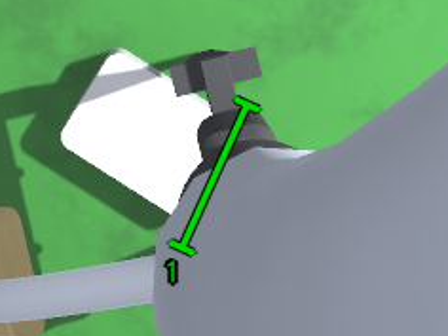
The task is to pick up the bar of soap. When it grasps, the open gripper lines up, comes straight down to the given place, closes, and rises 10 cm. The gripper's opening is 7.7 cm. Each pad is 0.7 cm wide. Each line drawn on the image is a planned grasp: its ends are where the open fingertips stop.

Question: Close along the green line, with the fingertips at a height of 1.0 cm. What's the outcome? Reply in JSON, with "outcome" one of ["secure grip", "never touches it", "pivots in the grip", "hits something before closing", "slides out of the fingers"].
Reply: {"outcome": "secure grip"}
